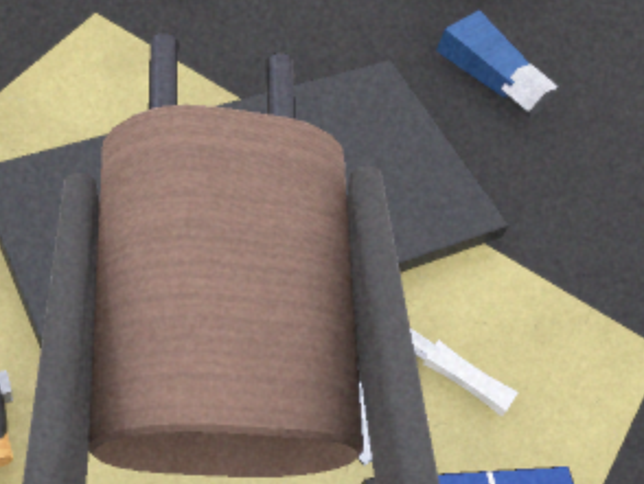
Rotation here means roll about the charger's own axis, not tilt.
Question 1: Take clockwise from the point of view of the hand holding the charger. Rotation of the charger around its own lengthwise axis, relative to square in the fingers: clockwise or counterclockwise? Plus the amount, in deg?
17° clockwise
